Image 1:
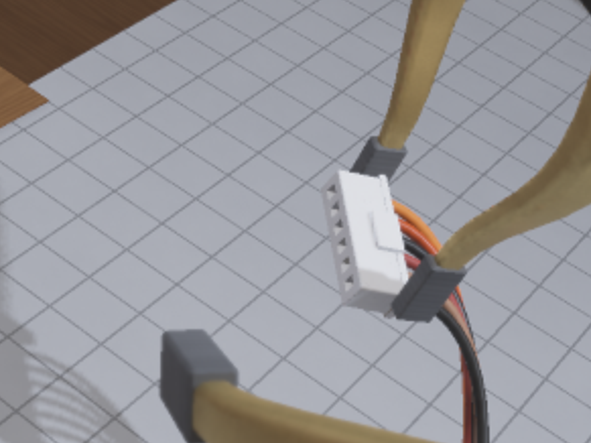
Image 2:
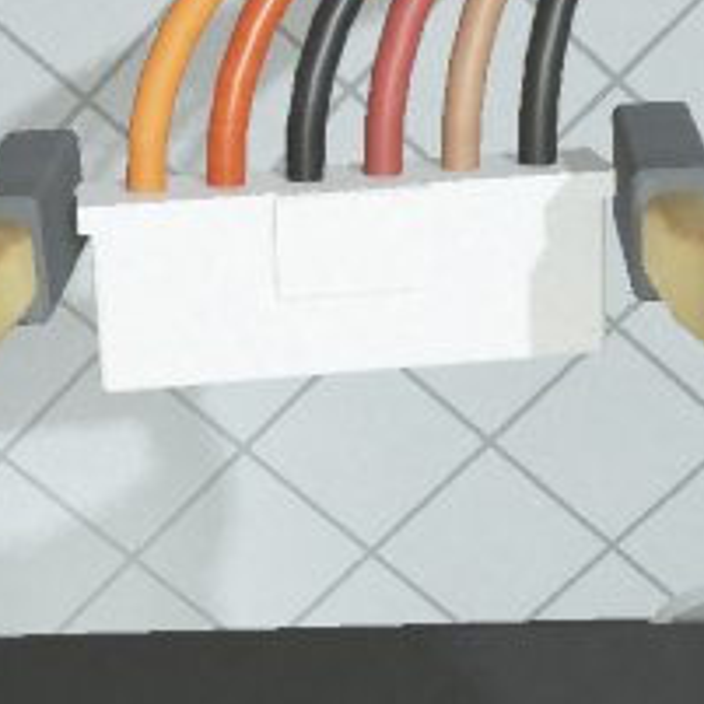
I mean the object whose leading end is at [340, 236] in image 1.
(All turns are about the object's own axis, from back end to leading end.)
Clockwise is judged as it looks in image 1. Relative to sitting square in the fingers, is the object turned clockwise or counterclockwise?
Clockwise
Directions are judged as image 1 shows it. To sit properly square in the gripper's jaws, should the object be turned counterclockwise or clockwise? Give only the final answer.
Counterclockwise
